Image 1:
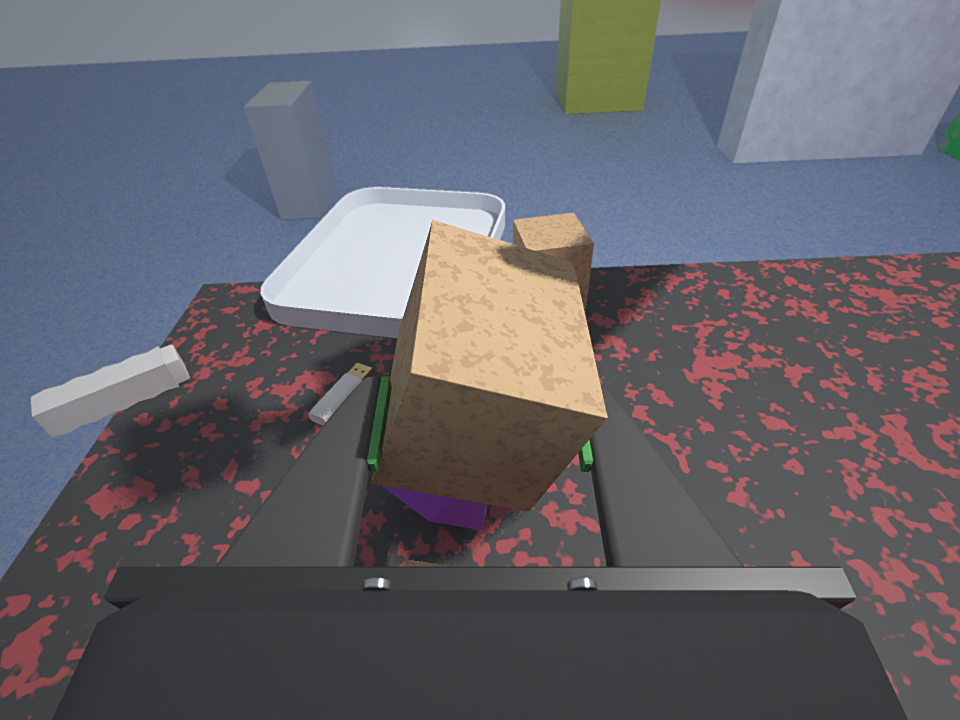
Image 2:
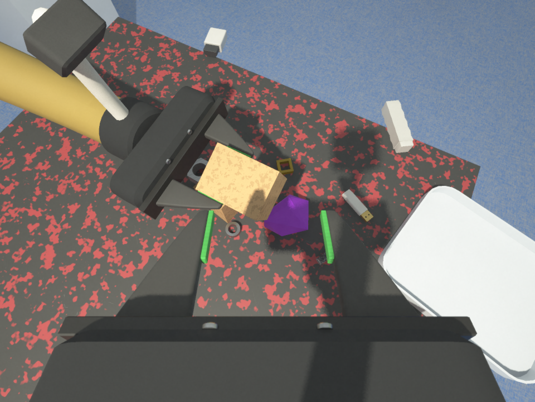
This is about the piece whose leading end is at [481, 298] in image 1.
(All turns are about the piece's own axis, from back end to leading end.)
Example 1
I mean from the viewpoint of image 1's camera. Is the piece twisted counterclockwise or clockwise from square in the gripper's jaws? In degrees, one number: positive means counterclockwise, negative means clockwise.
-19
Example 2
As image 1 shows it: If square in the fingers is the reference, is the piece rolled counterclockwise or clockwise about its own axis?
clockwise
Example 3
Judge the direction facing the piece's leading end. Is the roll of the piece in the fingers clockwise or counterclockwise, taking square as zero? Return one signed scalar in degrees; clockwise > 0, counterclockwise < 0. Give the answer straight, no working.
-19
